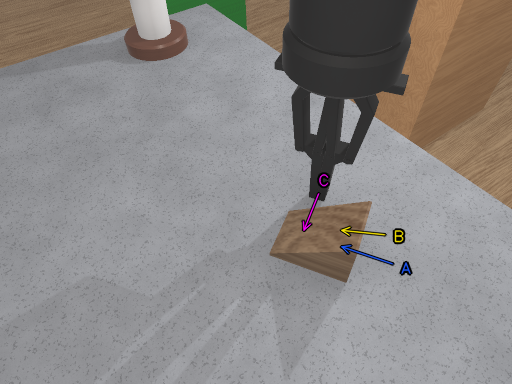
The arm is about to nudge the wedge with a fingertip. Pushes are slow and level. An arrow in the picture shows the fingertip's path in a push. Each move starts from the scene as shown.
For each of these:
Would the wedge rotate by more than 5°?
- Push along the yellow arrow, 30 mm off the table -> No.
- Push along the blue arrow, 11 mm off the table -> No.
